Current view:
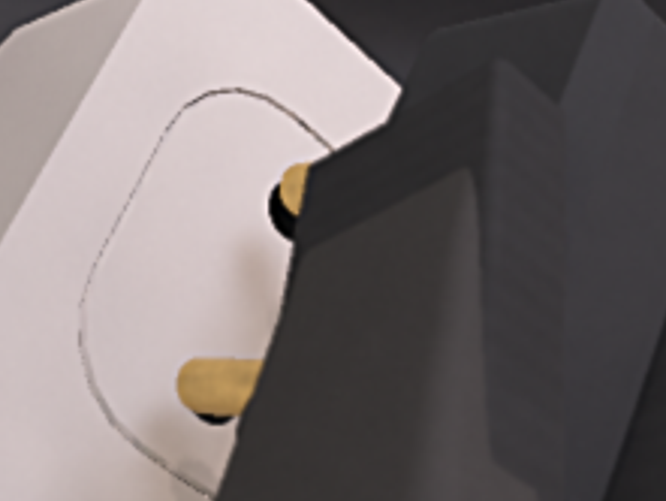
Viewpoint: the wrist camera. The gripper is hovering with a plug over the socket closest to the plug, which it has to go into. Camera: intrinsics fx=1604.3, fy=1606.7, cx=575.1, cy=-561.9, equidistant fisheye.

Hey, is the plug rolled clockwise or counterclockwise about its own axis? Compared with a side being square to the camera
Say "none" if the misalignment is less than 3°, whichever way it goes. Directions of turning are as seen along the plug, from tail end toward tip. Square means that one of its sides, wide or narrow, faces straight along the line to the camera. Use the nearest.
Clockwise
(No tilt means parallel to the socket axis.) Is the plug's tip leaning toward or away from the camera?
It's leaning away from the camera.
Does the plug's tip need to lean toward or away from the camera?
It needs to lean toward the camera.
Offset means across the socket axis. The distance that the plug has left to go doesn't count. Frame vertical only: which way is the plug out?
Toward the top
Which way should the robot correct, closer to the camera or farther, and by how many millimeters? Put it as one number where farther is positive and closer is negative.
+5.7 mm
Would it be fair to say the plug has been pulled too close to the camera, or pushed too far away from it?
pulled
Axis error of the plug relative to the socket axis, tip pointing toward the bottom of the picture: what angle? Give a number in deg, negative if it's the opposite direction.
-6
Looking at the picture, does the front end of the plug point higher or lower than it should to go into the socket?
higher
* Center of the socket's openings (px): [254, 298]
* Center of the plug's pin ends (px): [248, 284]
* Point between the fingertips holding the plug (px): [544, 234]
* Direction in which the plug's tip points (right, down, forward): [-0.74, 0.39, 0.54]
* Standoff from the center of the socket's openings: 6.4 mm
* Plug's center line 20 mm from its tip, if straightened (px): [429, 243]
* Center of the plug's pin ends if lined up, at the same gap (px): [305, 288]
